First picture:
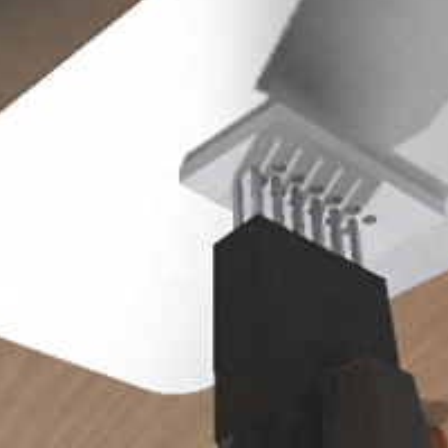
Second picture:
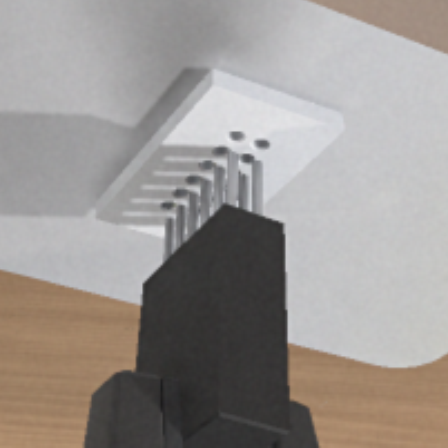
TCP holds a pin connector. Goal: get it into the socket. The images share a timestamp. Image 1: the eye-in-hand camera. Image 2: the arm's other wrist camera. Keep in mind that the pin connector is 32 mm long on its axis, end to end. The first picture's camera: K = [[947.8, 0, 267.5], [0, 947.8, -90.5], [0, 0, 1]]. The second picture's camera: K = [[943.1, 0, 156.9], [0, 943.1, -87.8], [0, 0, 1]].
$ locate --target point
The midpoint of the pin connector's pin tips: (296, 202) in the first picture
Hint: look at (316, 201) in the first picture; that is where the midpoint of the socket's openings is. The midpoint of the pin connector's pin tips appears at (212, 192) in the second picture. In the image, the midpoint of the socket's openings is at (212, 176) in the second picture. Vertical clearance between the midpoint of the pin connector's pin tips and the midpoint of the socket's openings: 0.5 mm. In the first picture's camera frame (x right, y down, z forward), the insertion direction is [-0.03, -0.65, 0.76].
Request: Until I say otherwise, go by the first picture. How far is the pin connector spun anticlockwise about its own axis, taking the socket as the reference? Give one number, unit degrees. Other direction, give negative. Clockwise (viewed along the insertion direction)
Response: +2

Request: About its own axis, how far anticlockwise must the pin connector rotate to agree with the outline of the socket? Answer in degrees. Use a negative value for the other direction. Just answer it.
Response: -2

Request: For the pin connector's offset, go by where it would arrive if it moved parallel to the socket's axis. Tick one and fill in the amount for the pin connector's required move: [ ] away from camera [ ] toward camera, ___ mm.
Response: Away from camera, 1 mm

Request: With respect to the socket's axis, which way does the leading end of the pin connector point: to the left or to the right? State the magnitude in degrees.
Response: Left, 1 degree

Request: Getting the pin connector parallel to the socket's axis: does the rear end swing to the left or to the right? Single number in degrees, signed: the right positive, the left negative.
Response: -1

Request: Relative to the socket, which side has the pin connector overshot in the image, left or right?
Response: Left

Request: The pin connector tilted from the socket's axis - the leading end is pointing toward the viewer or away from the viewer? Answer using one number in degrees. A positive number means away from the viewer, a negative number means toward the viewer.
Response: +4

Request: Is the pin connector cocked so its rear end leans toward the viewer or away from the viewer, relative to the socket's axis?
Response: Toward

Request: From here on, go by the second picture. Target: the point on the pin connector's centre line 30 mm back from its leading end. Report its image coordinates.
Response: (203, 441)

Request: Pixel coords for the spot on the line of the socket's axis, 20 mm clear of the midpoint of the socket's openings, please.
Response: (219, 331)

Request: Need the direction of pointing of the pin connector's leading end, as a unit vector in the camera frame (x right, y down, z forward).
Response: [0.07, -0.65, 0.75]

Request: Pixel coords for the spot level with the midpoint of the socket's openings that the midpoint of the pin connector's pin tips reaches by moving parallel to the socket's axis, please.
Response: (212, 189)

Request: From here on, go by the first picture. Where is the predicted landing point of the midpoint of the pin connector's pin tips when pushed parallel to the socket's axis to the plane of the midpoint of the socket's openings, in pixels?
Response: (295, 198)
